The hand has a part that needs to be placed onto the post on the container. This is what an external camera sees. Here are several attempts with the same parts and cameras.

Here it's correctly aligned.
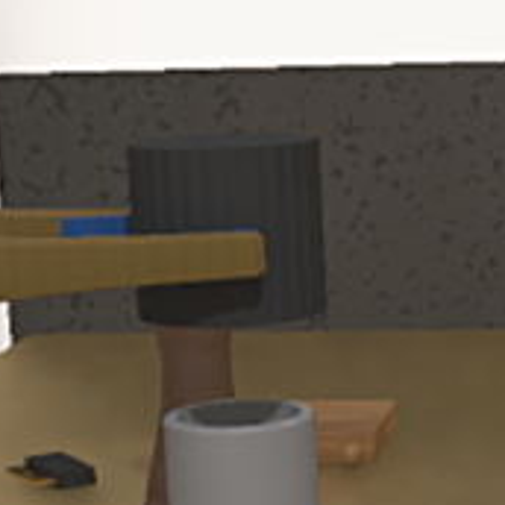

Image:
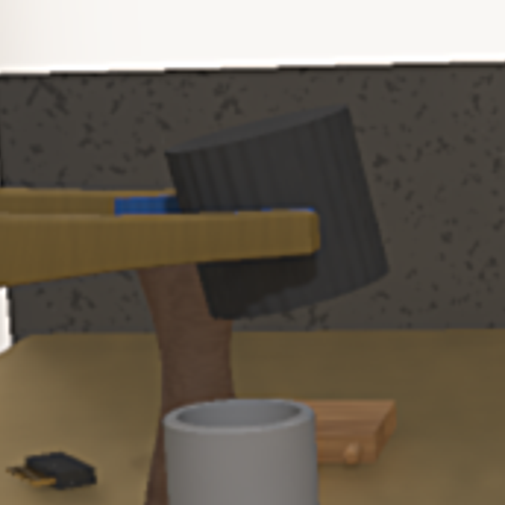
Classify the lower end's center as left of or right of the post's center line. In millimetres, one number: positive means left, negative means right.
-12
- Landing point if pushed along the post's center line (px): (305, 403)
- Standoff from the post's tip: 20 mm

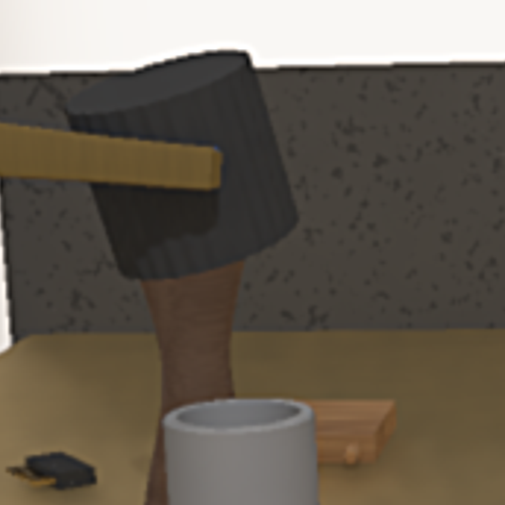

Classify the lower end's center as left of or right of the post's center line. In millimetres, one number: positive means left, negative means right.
3
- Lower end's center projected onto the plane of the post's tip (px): (219, 409)
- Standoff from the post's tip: 30 mm

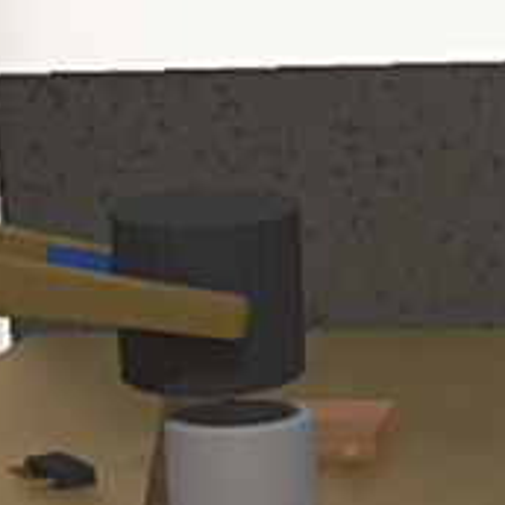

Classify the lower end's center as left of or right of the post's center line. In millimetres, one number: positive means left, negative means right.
4
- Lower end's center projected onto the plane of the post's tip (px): (216, 408)
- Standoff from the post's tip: 7 mm

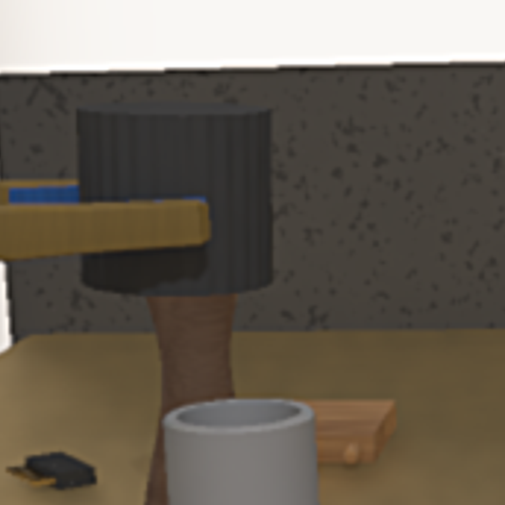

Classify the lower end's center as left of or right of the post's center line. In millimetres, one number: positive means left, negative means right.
9
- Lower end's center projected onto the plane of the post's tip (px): (186, 416)
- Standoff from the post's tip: 24 mm

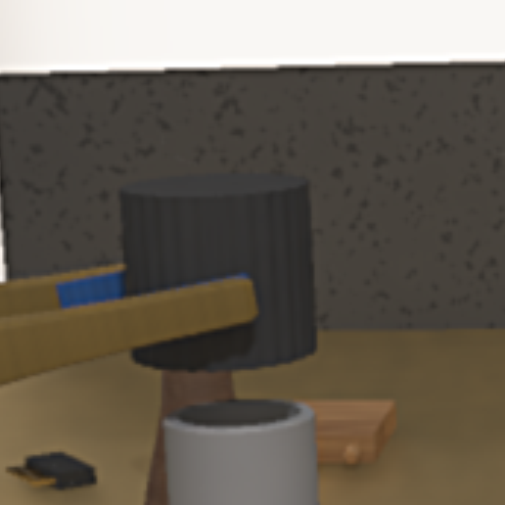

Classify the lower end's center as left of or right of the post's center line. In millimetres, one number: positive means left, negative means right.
2
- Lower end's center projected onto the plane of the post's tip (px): (227, 410)
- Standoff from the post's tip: 10 mm

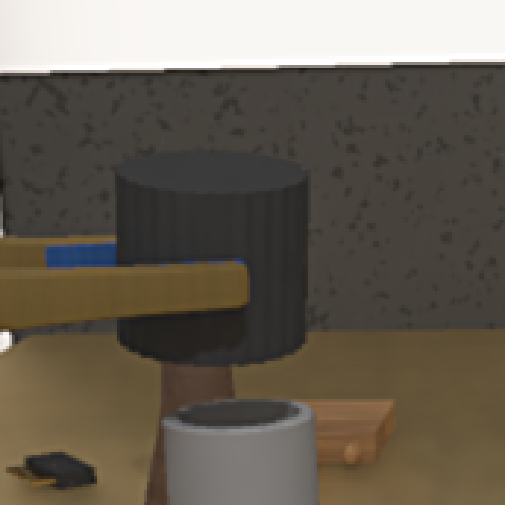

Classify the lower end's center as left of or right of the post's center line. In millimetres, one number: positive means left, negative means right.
4
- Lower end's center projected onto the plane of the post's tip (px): (217, 414)
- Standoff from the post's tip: 14 mm

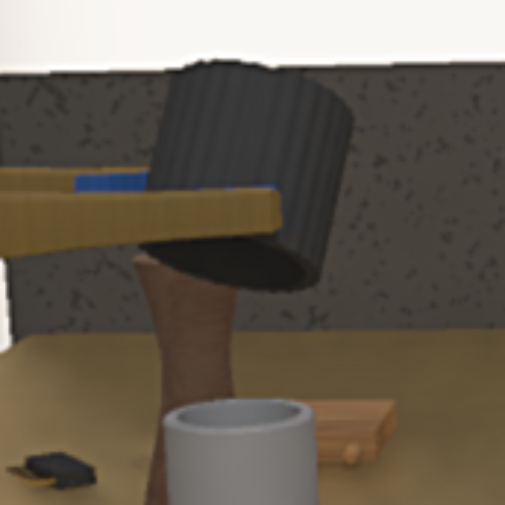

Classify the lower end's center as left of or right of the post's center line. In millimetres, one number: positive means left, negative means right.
0
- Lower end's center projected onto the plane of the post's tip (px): (236, 416)
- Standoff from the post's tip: 28 mm
